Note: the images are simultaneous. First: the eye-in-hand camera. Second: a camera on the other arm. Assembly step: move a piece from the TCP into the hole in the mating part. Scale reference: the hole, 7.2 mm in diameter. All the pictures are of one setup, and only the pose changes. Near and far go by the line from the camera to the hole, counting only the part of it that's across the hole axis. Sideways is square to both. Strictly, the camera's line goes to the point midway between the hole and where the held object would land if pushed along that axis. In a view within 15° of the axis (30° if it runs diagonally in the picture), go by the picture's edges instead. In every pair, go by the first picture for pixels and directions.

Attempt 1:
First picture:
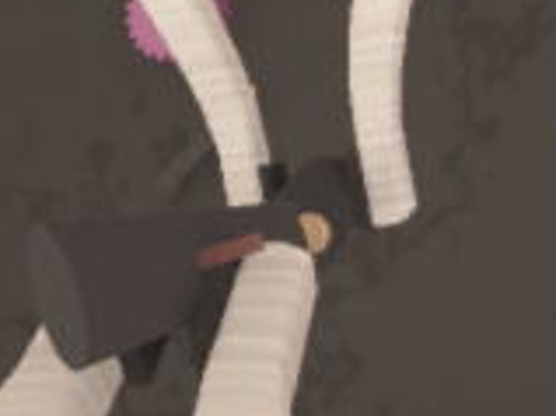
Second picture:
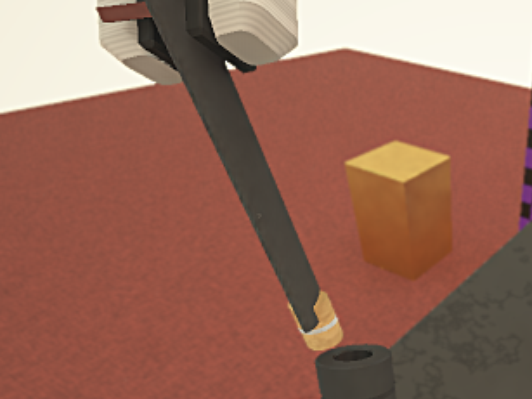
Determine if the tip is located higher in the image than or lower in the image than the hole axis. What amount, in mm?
Higher, 3 mm

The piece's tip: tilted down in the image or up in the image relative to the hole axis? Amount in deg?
Down, 20°

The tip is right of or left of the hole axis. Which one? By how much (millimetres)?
Right, 4 mm
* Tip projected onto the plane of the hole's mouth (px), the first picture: [316, 225]
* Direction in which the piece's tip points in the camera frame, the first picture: [0.08, 0.03, 1.00]
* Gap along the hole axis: 4 mm

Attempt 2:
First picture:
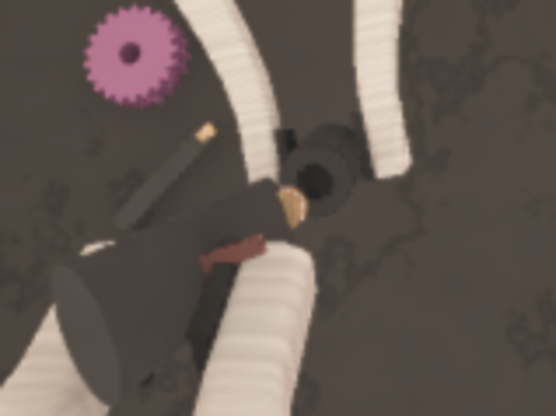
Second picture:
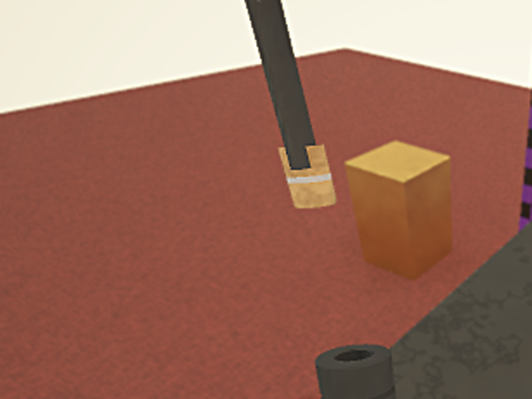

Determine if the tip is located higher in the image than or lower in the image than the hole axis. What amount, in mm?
Higher, 3 mm

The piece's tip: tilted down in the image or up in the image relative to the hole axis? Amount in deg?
Down, 9°

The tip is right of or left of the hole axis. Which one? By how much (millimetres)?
Right, 1 mm
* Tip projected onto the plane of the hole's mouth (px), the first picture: [317, 165]
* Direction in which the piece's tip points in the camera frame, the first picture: [0.00, -0.07, 1.00]
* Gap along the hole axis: 28 mm

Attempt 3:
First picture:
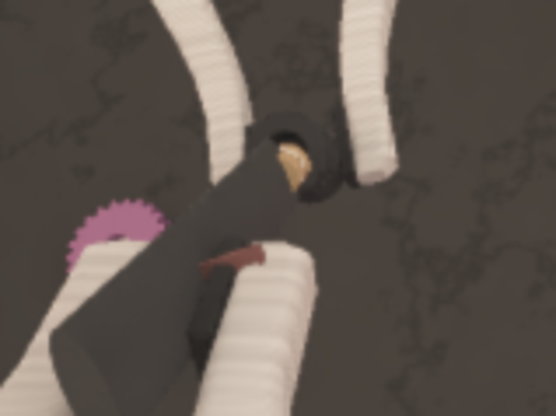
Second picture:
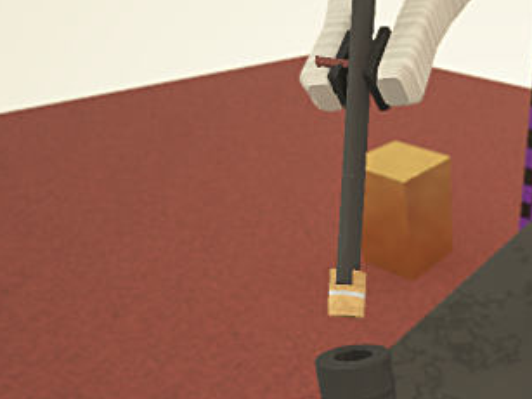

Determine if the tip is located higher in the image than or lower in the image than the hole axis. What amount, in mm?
Lower, 3 mm

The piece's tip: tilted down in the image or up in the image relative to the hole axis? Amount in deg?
Up, 20°

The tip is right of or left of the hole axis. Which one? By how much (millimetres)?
Right, 2 mm
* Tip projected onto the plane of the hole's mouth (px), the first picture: [297, 168]
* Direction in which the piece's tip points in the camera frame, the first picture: [0.01, -0.23, 0.97]
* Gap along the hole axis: 7 mm

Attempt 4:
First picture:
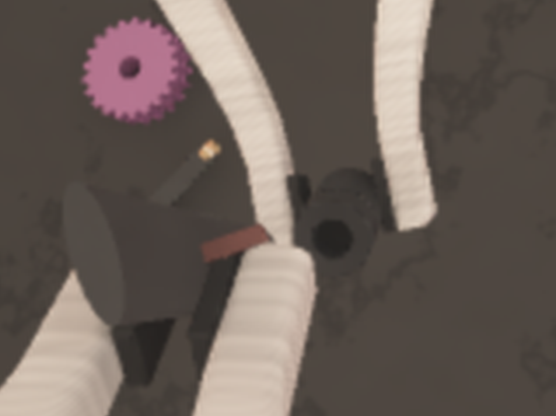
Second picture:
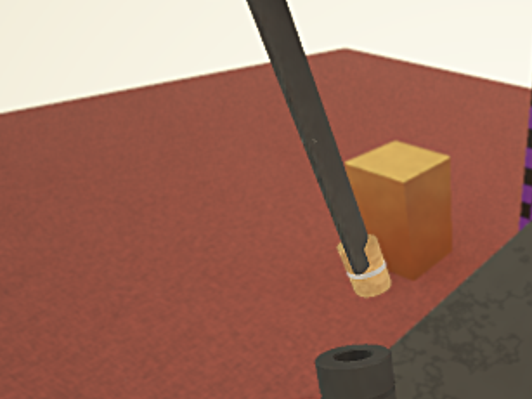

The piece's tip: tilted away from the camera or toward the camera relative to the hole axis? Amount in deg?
Away, 20°

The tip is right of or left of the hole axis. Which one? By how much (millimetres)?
Left, 5 mm
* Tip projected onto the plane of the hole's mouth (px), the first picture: [297, 238]
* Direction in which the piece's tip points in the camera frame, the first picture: [-0.02, 0.14, 0.99]
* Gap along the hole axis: 13 mm

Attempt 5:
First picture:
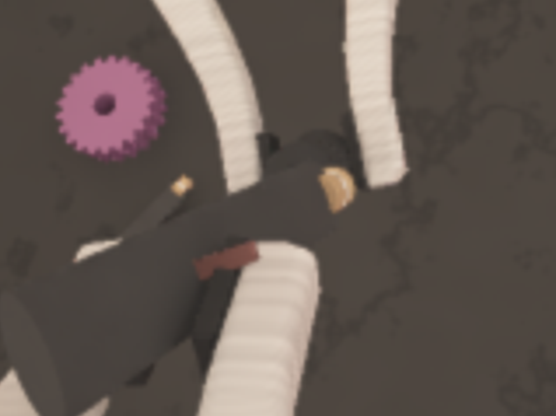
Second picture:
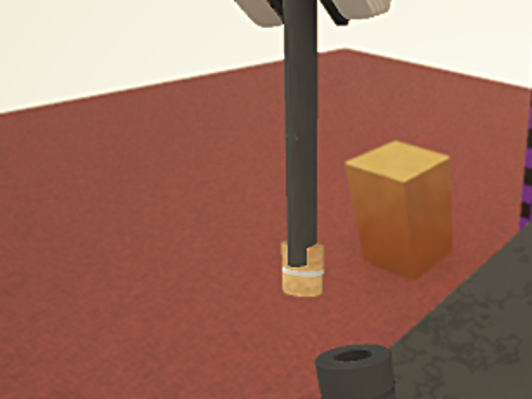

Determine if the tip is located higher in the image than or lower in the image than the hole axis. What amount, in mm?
Higher, 2 mm

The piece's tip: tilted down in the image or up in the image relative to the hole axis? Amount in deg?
0°

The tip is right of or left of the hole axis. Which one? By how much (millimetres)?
Right, 8 mm
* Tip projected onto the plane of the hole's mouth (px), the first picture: [344, 174]
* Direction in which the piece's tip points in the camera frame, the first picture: [0.17, -0.14, 0.98]
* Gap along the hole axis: 13 mm
